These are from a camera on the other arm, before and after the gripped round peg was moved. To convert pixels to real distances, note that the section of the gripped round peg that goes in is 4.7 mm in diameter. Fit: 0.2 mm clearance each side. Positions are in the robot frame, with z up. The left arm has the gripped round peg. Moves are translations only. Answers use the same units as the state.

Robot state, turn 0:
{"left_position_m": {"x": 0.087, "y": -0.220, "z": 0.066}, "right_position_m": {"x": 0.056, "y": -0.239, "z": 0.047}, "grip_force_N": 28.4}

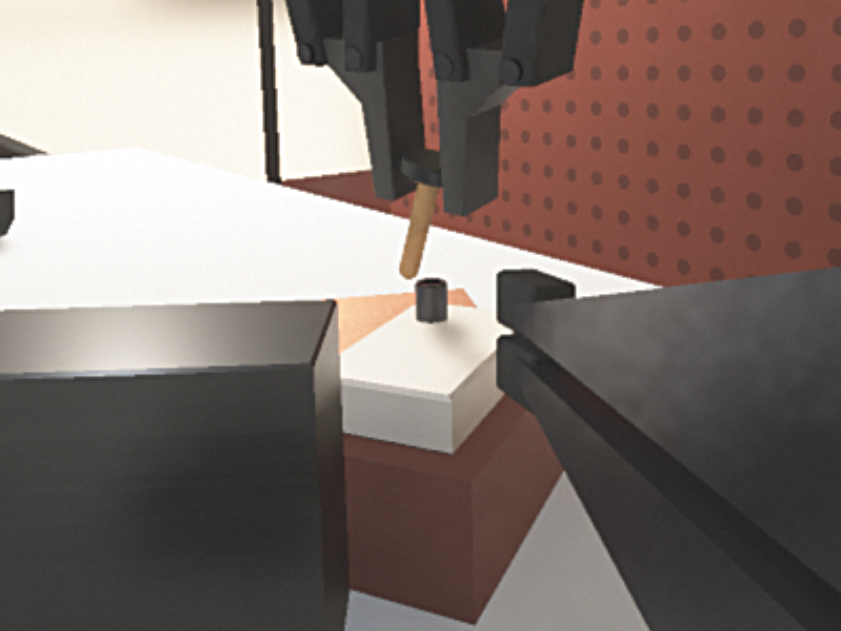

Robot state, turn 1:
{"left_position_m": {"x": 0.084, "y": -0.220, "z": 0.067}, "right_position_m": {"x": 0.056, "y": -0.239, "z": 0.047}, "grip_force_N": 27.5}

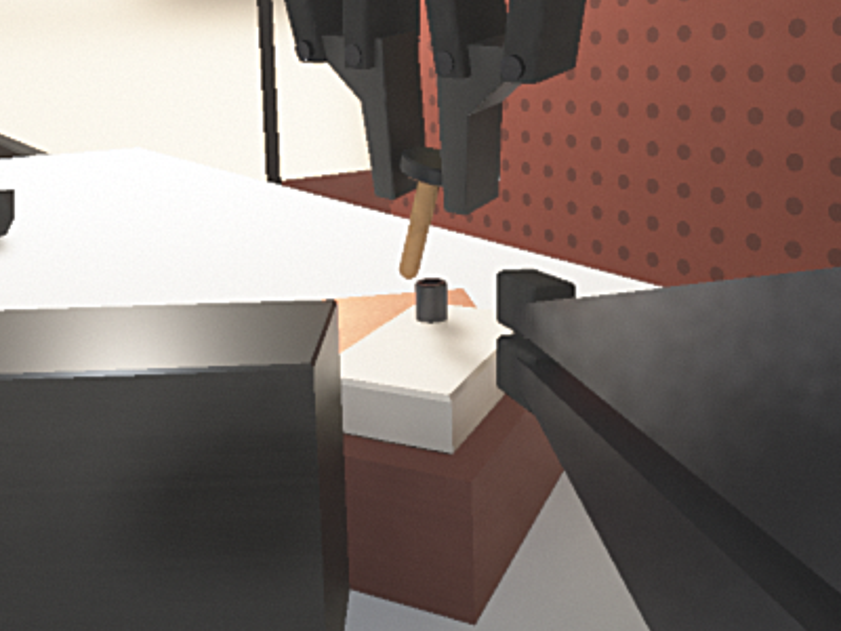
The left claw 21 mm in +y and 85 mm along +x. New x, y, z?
{"x": 0.169, "y": -0.199, "z": 0.067}
